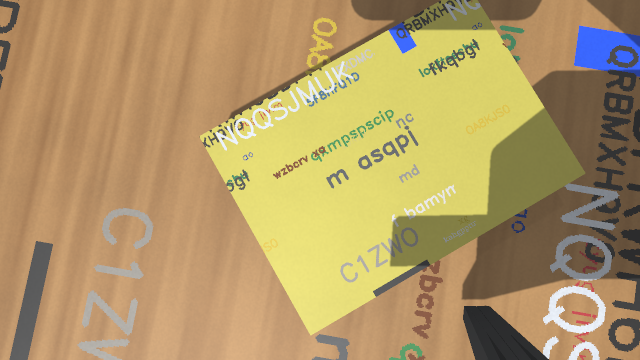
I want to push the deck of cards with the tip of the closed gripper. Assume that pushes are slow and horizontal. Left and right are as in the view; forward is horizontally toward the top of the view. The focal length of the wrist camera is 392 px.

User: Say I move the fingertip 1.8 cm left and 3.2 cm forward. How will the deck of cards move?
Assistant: It slides along with almost no turn.
